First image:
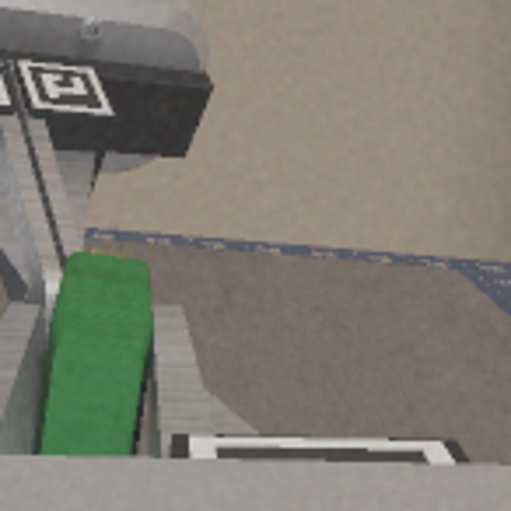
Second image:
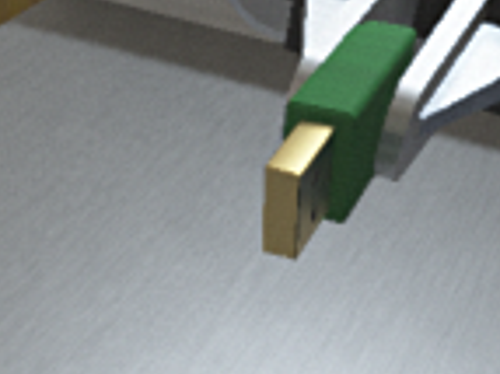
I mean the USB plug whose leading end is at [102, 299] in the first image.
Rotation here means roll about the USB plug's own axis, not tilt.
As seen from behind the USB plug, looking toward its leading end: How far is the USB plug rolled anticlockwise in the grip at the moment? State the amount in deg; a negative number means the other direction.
-7
